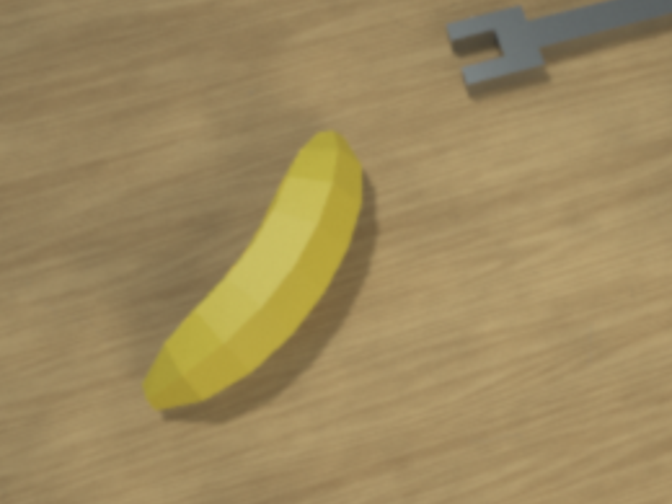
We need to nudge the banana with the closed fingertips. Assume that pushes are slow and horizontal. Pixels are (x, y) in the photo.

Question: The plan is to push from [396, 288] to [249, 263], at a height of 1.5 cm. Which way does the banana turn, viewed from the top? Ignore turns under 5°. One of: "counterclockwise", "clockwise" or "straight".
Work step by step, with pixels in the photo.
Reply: In the photo, it goes mostly left.
The center of mass is at [274, 267].
The push's line passes through the center of mass.
Pushing left, through the center of mass, slides it with almost no turn.
Answer: straight
